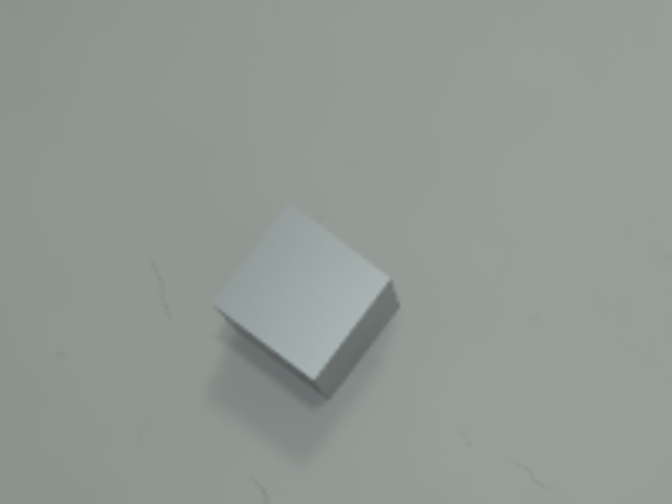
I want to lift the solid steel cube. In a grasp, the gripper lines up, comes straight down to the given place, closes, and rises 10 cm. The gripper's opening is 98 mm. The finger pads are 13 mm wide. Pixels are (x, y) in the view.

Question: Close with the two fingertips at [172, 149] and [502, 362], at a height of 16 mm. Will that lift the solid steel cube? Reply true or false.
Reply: true
